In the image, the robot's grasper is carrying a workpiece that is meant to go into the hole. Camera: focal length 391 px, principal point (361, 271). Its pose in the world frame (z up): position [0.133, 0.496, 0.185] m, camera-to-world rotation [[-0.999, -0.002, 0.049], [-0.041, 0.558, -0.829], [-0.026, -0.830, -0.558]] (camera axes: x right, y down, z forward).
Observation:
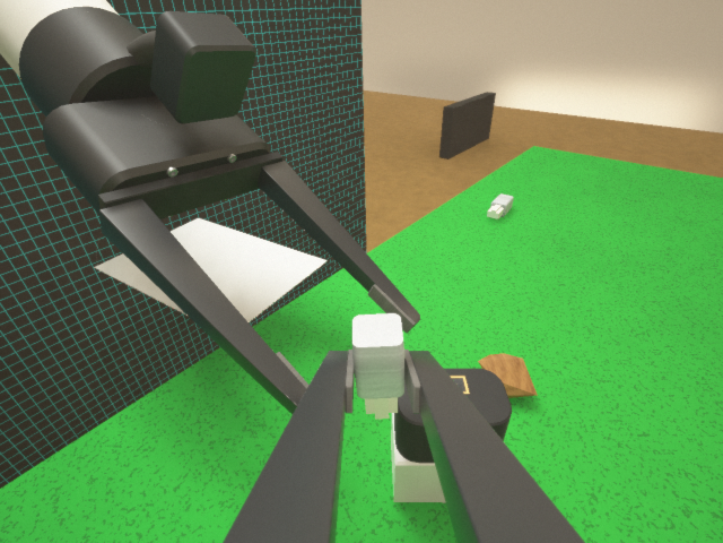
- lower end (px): (381, 405)
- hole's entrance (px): (449, 384)
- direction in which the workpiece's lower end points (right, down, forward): [0.06, 0.78, 0.62]
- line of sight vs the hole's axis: 41°
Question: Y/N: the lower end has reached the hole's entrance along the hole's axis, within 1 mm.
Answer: no
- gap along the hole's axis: 4 mm
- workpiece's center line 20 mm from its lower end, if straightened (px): (381, 368)
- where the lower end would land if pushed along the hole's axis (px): (381, 412)
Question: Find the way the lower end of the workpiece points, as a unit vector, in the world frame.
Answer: [-0.04, -0.08, -1.00]
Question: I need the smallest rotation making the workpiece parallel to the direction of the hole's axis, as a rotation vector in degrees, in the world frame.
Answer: [5, -2, 0]
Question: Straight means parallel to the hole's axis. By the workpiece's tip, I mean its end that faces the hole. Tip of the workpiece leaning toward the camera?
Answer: No
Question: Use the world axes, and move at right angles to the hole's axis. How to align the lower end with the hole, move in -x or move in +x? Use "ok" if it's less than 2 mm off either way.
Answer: -x
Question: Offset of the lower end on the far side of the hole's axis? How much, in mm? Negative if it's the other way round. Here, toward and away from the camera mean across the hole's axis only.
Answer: -18
